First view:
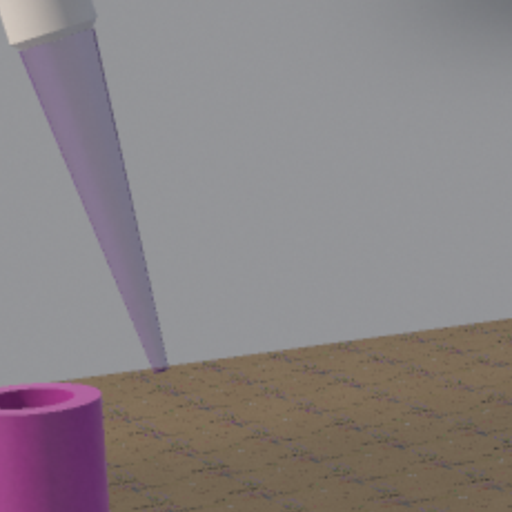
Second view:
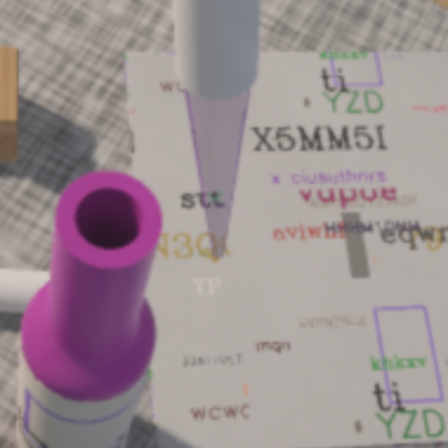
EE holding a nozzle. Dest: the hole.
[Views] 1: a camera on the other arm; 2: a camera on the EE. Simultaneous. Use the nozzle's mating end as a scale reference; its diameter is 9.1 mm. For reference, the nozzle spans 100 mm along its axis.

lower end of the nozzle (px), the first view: (161, 370)
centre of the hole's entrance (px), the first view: (27, 398)
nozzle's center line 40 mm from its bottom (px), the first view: (57, 43)
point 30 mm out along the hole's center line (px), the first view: (7, 132)
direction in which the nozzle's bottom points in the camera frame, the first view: [0.30, 0.95, 0.11]
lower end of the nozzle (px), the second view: (218, 254)
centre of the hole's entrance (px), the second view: (109, 218)
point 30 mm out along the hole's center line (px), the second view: (126, 120)
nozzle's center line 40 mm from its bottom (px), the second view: (217, 77)
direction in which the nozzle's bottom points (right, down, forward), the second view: [0.01, 0.63, 0.78]
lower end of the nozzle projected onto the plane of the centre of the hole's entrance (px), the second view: (217, 255)
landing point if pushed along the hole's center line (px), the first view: (161, 373)

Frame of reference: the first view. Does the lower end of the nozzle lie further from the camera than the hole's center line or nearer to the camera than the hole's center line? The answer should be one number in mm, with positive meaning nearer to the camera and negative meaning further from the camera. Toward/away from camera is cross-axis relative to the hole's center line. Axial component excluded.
-8

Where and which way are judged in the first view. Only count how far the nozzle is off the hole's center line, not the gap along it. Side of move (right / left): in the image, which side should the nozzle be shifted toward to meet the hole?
Left

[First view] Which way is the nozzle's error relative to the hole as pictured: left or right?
Right

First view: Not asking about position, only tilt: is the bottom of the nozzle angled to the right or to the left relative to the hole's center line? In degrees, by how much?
right, 14°

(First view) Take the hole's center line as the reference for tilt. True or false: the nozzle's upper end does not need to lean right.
false
